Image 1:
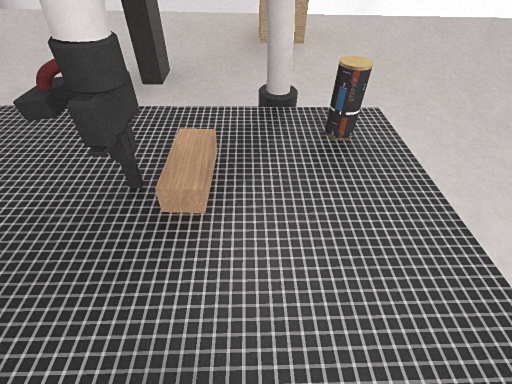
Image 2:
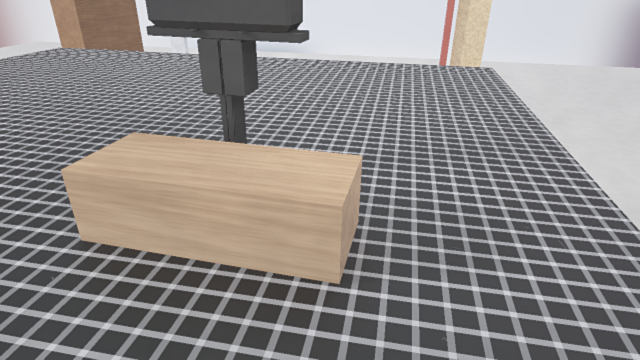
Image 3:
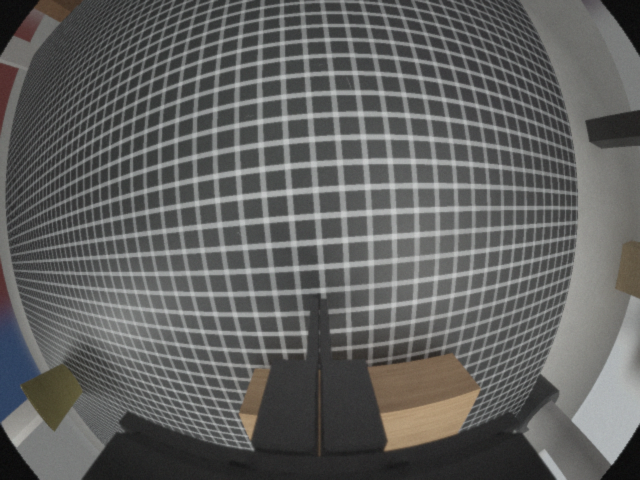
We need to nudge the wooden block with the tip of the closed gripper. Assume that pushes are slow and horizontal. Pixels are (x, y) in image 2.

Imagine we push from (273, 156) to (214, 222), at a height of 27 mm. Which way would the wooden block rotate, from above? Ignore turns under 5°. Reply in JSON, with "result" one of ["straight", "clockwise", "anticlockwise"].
{"result": "clockwise"}
